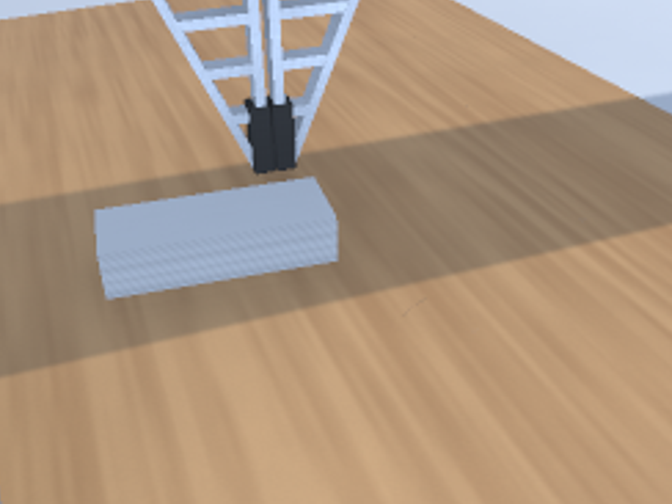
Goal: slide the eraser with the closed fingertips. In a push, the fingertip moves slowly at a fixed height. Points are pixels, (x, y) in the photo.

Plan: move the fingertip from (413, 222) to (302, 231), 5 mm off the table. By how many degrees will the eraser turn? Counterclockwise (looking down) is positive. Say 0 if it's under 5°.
0
